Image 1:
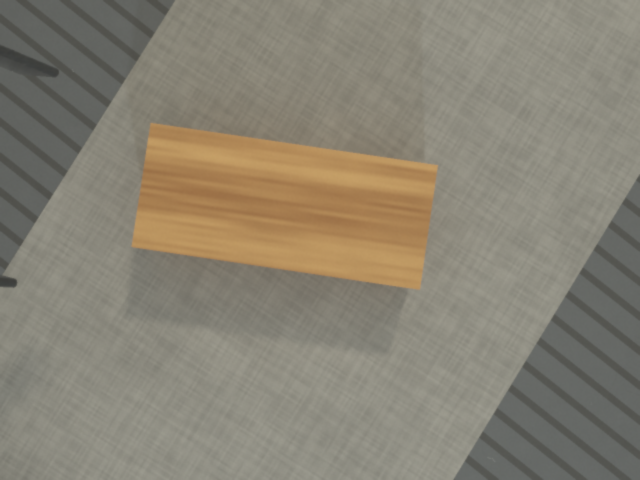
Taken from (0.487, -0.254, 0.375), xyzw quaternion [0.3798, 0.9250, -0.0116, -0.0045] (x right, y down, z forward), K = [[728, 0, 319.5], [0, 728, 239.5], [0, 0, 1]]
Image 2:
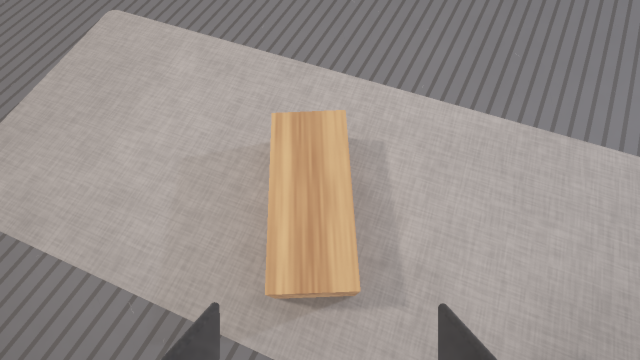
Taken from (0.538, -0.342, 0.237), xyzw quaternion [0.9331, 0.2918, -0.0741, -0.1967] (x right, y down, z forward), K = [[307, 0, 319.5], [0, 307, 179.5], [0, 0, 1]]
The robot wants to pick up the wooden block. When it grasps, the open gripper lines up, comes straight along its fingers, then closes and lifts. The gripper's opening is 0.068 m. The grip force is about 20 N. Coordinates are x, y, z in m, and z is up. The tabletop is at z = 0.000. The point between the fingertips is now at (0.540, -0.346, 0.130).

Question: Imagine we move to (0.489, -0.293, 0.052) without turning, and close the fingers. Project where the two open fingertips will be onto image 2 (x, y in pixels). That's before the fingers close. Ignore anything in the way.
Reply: (256, 201) and (361, 201)

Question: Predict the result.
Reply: The fingers miss it, and close on air.

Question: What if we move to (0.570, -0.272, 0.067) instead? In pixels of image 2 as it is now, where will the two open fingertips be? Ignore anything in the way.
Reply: (386, 241) and (510, 241)

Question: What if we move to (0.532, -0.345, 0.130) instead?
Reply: (203, 315) and (415, 316)
